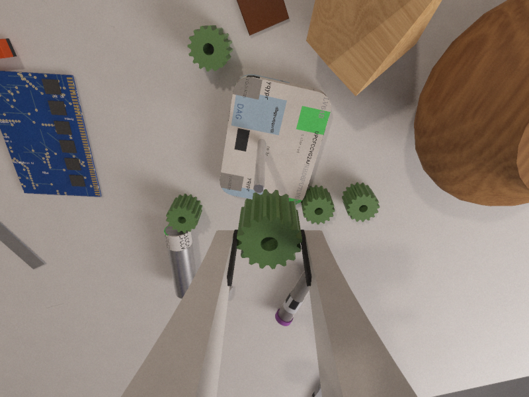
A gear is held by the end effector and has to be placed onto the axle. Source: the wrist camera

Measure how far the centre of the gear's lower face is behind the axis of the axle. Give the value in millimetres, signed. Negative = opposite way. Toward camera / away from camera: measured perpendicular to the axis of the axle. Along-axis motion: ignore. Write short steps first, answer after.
Leading end at (269, 214), axle at (258, 188)
Gap along the axis ≈ 28.1 mm
Pushed straight on, it lands at (269, 184)
Its miss has a component of 4.6 px toward the viewer
Scale that way ≈ 1.76 px/mm
Offset = 4.6 / 1.76 = 2.6 mm
Answer: -2.6
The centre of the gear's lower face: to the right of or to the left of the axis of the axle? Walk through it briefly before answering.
Leading end at (269, 214), axle at (258, 188)
Gap along the axis ≈ 28.1 mm
Pushed straight on, it lands at (269, 184)
Its miss has a component of 10.2 px to the right
Scale that way ≈ 1.98 px/mm
Offset = 10.2 / 1.98 = 5.2 mm
Answer: Right
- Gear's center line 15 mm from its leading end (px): (269, 235)
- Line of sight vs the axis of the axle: 28°
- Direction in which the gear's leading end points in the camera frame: [0.00, -0.49, 0.87]
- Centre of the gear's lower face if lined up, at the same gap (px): (257, 219)
